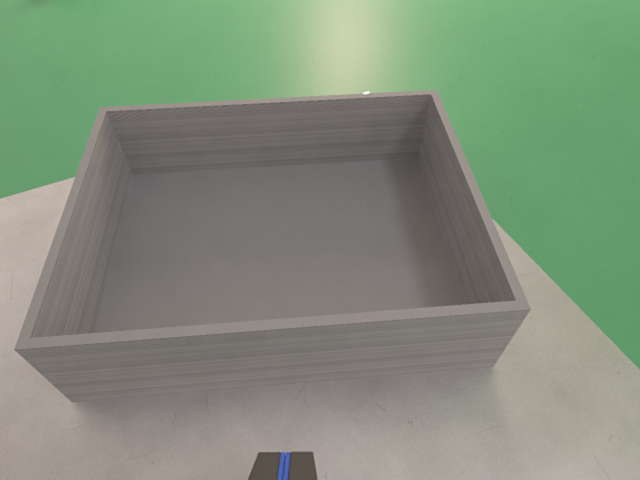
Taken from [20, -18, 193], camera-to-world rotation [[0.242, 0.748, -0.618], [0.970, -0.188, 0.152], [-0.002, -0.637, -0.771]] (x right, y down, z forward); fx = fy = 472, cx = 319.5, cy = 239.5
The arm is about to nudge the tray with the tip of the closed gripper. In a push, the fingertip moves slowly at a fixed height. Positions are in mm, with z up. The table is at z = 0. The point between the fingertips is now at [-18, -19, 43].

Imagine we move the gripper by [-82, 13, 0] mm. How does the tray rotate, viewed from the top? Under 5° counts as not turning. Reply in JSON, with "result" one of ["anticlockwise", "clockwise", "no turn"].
{"result": "no turn"}

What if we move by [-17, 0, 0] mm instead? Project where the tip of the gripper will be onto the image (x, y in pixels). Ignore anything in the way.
[275, 410]

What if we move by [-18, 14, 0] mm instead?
[317, 397]

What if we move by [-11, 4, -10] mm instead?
[292, 436]

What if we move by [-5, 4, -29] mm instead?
[298, 472]

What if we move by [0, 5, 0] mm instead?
[301, 462]
